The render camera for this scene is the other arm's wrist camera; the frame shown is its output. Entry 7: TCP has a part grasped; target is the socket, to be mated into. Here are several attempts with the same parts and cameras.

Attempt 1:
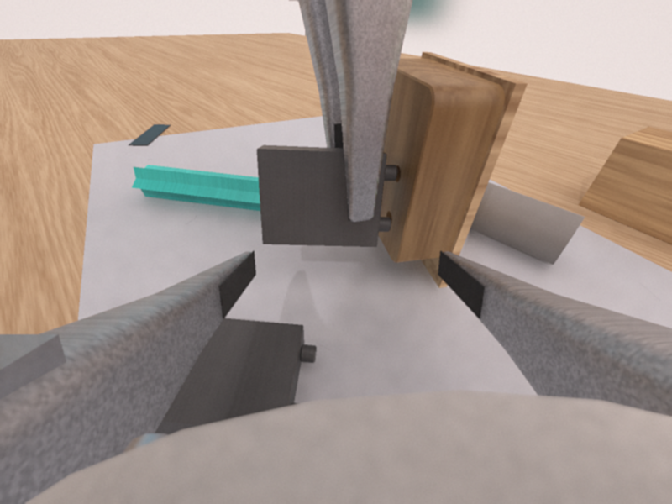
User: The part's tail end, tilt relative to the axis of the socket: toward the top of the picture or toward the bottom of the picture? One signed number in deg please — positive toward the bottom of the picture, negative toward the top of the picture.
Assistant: -6

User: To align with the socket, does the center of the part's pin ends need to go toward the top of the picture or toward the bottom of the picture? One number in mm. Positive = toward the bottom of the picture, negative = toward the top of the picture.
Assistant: -1

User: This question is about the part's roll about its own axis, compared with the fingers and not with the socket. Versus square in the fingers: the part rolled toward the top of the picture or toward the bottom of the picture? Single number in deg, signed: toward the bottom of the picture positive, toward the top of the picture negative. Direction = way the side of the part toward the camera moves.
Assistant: +1

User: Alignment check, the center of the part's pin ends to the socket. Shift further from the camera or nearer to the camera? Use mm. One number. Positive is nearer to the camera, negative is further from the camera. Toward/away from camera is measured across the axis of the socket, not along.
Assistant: -6

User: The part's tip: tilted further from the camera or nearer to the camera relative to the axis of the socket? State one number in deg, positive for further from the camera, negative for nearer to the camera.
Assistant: -9

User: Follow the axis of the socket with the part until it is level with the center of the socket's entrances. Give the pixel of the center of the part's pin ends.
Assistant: [398, 199]

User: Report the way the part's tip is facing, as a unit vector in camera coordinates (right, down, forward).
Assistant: [1.00, 0.02, 0.05]

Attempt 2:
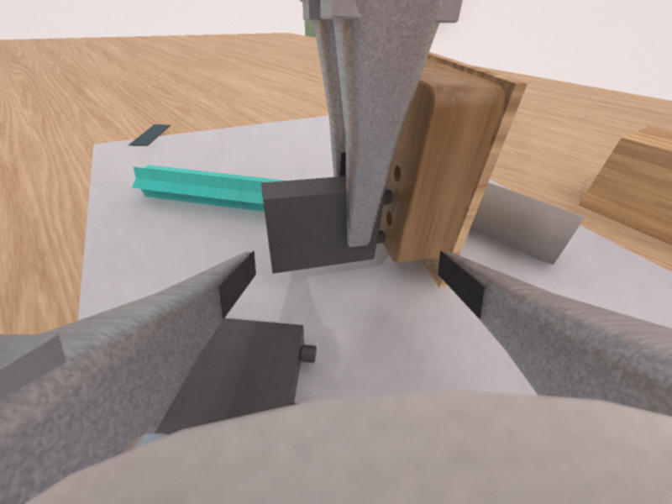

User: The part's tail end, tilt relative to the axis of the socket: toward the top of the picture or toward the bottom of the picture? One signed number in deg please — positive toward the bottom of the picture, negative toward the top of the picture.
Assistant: +1

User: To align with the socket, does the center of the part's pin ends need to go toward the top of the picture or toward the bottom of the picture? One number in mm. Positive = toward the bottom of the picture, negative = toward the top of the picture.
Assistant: -10

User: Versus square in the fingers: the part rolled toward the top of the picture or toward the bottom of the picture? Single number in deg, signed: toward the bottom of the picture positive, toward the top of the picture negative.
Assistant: +5

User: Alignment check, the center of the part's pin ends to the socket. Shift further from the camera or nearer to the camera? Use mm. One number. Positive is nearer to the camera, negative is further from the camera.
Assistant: +7

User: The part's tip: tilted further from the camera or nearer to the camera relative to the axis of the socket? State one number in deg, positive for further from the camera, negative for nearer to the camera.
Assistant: +1

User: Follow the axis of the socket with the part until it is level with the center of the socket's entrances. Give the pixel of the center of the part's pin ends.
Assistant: [389, 217]

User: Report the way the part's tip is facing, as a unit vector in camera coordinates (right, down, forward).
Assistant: [0.97, -0.13, 0.22]

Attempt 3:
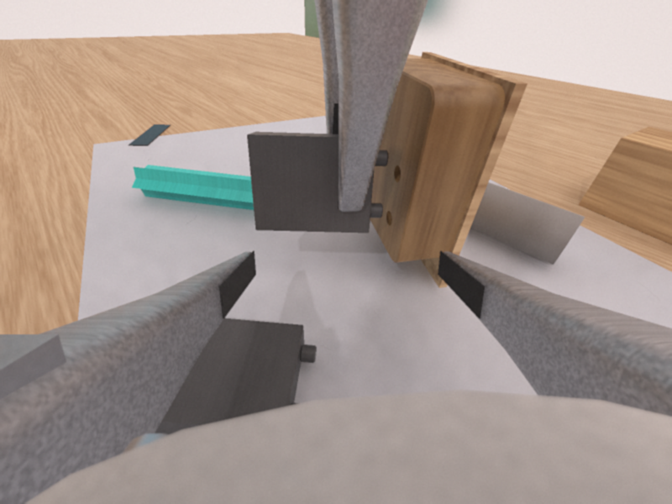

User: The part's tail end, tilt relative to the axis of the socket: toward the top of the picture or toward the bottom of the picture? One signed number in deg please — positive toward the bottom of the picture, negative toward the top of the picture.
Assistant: -6

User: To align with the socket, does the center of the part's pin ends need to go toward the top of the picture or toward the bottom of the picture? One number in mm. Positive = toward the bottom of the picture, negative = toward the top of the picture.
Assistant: +6

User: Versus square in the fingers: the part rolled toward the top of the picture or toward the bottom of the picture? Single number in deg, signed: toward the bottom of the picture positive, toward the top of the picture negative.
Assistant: -14

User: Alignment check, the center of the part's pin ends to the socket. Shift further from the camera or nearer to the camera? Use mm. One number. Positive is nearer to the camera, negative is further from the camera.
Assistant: -4

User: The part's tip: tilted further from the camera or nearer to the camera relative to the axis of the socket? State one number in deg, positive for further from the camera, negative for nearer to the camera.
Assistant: -11

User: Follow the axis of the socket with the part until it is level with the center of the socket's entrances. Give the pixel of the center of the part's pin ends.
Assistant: [395, 184]

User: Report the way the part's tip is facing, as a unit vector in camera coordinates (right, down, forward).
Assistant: [1.00, 0.02, 0.02]

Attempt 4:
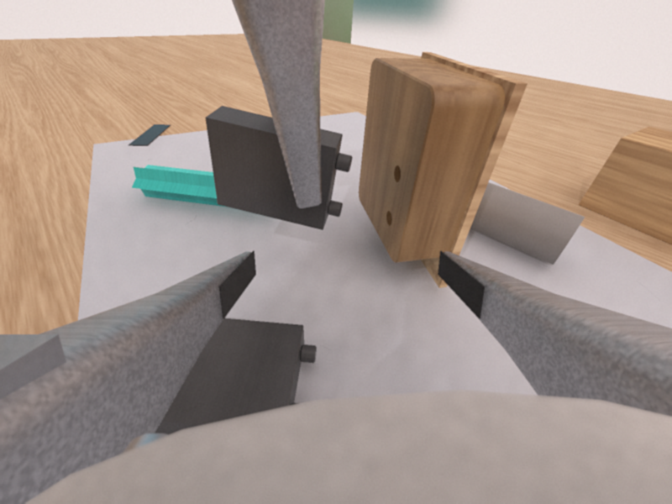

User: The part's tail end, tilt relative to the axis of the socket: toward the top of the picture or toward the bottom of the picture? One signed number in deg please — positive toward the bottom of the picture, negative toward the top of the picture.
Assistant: -18

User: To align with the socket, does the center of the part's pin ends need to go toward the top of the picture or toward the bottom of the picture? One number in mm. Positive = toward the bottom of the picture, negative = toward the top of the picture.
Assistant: +6

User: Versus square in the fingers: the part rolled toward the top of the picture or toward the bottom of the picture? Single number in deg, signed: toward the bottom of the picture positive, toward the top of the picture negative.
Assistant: +6

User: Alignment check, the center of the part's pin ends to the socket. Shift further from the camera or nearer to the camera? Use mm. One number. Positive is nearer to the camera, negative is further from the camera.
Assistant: -4

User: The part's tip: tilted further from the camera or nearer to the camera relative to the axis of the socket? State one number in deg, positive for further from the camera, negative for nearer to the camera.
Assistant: -16

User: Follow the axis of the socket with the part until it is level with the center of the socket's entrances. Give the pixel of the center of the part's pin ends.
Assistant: [396, 185]

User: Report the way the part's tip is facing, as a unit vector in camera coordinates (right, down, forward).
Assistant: [0.97, 0.24, -0.03]

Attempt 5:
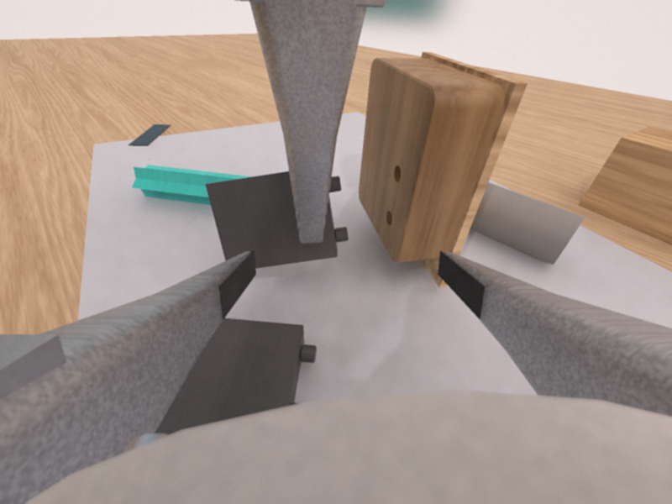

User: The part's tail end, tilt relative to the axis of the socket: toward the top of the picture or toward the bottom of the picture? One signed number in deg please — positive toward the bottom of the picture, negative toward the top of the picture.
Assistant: +4

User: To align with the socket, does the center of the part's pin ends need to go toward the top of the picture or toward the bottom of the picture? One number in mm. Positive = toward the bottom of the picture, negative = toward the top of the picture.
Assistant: -4

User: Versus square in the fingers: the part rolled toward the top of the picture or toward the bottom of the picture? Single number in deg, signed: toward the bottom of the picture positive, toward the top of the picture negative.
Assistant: -24

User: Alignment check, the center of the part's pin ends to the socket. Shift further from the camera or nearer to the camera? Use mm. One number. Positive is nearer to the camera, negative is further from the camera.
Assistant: +2

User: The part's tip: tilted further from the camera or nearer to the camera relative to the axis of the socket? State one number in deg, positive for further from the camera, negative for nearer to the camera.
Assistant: -13

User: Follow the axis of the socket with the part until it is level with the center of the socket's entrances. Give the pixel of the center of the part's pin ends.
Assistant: [391, 205]

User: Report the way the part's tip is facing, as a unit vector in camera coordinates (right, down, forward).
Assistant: [0.99, -0.14, -0.04]

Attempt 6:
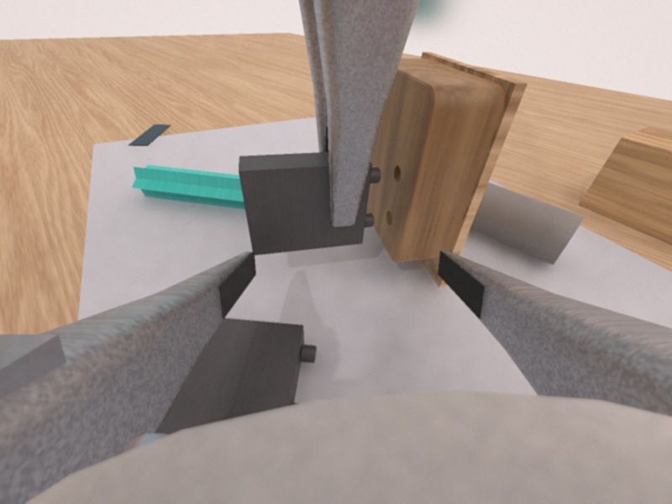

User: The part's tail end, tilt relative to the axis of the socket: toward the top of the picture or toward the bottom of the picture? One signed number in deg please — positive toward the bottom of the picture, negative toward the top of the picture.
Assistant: 0

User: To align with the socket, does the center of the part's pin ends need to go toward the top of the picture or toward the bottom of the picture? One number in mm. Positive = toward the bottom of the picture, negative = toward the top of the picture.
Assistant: 0

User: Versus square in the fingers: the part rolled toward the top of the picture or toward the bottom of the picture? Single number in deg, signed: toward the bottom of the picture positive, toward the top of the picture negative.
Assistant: 0

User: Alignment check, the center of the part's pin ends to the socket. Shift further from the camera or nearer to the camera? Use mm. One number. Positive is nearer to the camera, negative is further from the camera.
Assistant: 0

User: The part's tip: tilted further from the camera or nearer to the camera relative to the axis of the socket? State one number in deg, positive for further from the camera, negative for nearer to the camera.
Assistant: 0

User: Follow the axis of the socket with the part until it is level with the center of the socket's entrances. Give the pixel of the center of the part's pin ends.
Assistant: [393, 197]

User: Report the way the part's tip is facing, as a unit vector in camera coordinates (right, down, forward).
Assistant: [0.97, -0.11, 0.19]

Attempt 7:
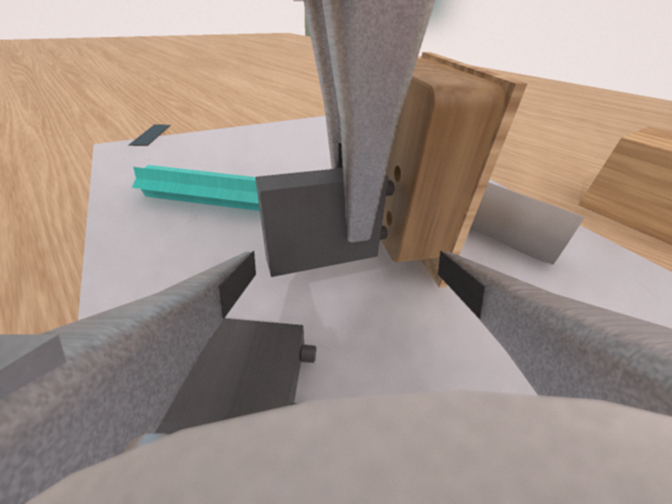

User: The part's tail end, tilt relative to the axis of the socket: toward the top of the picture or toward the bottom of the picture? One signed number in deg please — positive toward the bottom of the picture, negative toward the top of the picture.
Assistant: +3

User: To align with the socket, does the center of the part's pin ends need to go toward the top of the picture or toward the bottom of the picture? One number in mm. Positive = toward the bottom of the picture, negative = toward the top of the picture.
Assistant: -7

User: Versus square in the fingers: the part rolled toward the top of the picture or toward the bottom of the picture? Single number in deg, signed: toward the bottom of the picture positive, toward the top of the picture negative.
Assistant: 0

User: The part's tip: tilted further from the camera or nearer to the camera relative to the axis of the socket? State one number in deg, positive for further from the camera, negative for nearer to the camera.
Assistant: +6

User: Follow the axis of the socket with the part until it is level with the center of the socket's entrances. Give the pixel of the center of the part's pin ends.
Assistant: [393, 210]

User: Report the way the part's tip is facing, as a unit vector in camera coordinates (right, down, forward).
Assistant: [0.94, -0.17, 0.28]

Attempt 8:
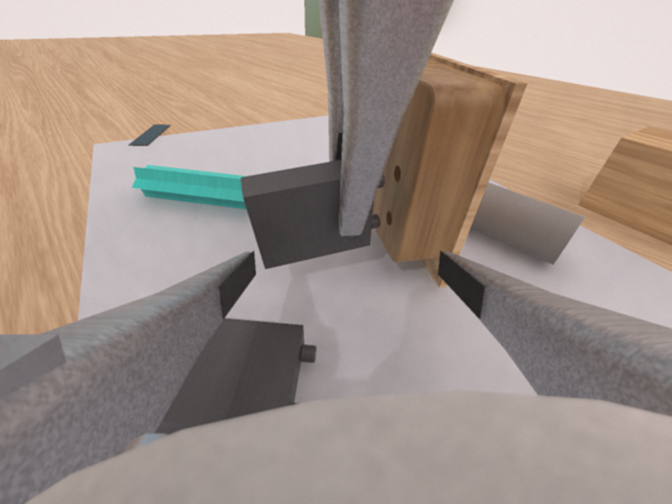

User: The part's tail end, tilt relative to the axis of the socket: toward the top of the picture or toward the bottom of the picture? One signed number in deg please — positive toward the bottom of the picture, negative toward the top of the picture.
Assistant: +7

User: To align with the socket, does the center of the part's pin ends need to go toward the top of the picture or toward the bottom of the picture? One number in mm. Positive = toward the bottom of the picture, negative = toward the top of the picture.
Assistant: -1

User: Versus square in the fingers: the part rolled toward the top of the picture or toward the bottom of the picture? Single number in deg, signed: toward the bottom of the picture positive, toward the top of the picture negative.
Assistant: +6

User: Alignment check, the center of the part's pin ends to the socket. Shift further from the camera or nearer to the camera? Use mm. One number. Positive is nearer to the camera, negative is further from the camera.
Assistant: -2

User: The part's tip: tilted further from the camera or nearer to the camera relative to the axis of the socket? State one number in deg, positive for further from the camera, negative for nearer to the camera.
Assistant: 0

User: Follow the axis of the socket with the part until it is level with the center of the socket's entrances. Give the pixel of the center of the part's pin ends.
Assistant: [394, 200]

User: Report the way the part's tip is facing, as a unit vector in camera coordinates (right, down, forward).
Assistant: [0.96, -0.22, 0.17]
